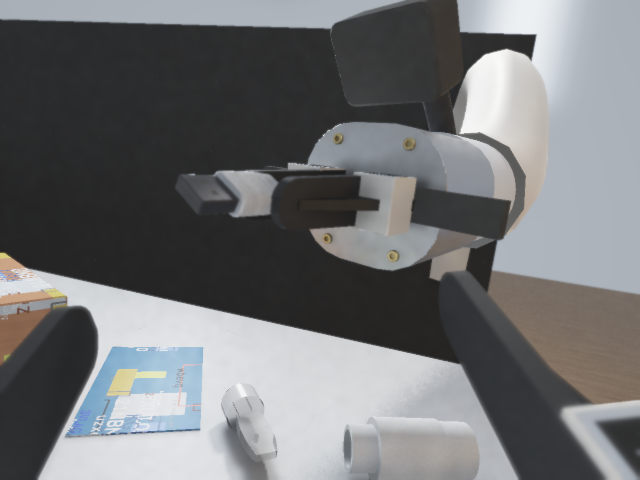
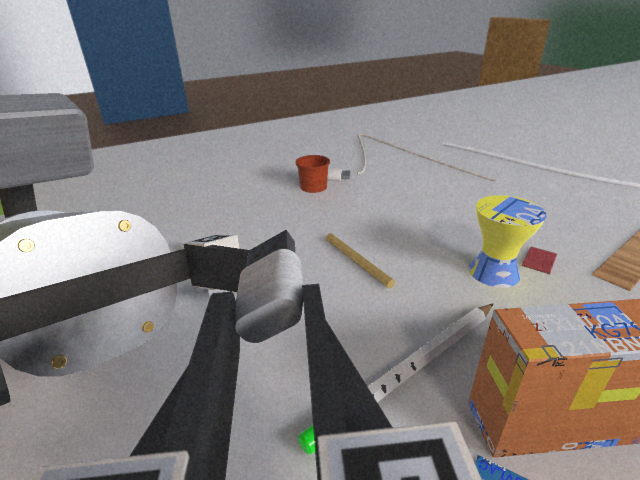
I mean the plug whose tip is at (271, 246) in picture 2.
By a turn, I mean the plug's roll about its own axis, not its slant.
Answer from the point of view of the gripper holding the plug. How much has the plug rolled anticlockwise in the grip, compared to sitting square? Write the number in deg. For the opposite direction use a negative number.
+27
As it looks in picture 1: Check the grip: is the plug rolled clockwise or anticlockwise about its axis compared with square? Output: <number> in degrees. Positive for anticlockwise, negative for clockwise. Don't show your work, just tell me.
-27
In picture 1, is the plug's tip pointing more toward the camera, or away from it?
toward
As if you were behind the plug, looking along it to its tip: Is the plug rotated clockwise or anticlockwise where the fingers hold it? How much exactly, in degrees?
27 deg anticlockwise
